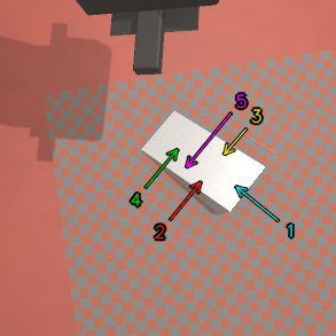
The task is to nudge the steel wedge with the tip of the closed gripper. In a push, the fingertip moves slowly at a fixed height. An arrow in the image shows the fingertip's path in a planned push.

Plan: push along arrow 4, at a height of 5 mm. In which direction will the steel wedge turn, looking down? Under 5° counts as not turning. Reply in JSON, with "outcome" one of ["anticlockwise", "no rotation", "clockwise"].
{"outcome": "clockwise"}

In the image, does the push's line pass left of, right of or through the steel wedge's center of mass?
Left of it
